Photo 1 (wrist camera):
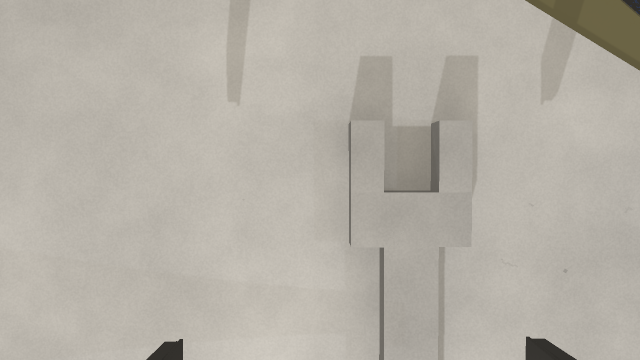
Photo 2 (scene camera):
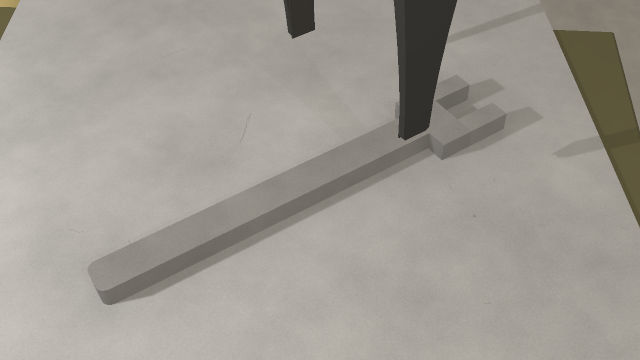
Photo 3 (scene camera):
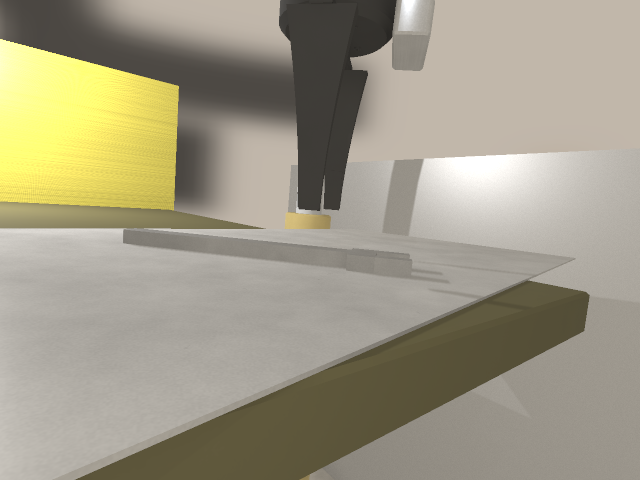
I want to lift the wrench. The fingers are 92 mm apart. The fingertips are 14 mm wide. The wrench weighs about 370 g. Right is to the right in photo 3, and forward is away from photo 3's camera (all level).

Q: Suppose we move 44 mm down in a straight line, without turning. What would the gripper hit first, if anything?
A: The table
